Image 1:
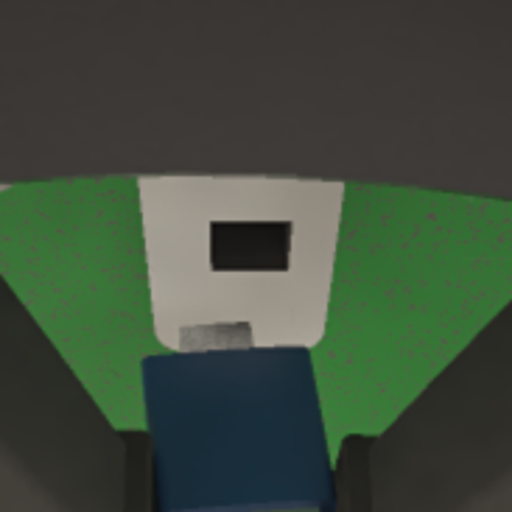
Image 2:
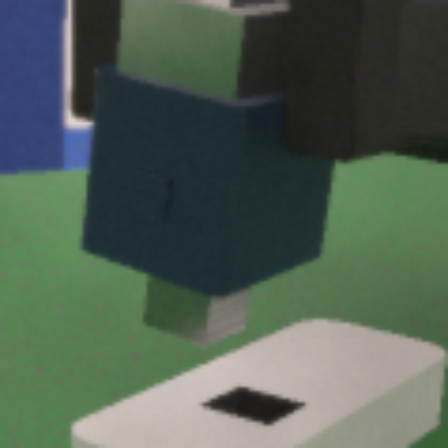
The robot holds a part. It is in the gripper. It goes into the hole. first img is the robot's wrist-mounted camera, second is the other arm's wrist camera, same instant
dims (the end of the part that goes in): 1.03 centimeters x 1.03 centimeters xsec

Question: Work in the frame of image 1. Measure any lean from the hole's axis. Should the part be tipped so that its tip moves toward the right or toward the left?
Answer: Its tip should move toward the right.
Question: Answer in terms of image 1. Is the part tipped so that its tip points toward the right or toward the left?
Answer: Its tip points toward the left.
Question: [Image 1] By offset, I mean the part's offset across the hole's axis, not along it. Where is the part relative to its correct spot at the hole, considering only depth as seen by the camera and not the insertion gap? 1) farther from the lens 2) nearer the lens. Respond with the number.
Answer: 1
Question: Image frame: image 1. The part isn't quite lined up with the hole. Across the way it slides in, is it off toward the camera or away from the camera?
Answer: away
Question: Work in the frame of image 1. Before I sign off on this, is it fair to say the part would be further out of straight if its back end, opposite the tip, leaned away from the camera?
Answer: Yes
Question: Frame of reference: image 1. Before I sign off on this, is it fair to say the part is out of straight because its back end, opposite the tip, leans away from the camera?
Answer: Yes
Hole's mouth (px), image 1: [250, 246]
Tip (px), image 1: [213, 342]
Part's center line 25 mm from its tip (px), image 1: [234, 482]
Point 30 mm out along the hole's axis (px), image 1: [256, 402]
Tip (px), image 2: [193, 327]
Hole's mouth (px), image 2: [253, 405]
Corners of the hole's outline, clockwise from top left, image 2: [198, 405], [239, 386], [308, 404], [269, 425]
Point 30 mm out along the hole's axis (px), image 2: [268, 197]
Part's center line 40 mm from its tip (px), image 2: [229, 39]
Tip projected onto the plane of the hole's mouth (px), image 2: [188, 411]
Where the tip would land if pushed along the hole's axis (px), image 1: [212, 283]
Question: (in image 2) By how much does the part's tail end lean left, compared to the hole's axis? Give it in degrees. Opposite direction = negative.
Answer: -4.1
